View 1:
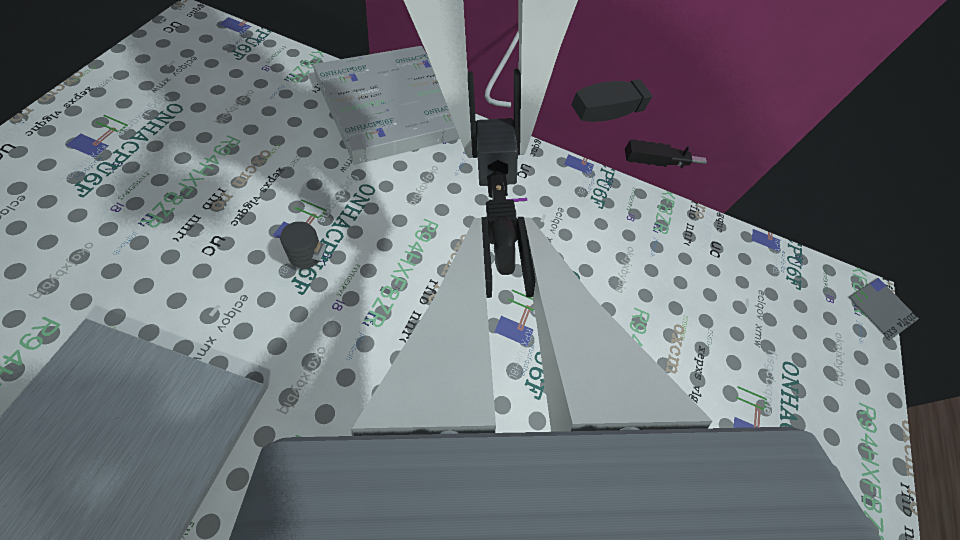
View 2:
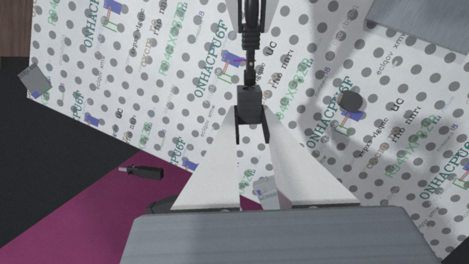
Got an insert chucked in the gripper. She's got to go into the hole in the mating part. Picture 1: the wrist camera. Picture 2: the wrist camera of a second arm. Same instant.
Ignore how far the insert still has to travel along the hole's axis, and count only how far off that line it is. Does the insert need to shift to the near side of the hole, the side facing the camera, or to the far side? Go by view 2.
near

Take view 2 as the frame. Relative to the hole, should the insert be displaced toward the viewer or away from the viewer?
Toward the viewer

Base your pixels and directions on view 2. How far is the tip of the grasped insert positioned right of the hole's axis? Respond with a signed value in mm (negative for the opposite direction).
0.4

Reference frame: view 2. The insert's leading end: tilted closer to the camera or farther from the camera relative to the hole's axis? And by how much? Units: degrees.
farther, 11.0°

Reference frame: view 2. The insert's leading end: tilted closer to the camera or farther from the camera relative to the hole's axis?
farther
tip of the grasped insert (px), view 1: [496, 179]
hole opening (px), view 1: [497, 169]
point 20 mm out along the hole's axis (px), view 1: [500, 201]
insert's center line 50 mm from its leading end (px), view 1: [504, 250]
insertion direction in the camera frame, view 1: [-0.03, -0.78, 0.63]
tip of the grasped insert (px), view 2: [249, 83]
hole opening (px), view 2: [248, 88]
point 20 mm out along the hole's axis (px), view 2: [249, 58]
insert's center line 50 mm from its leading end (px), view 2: [251, 3]
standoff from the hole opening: 2.1 mm
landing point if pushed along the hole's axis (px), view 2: [249, 86]
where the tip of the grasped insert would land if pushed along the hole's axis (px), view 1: [496, 176]
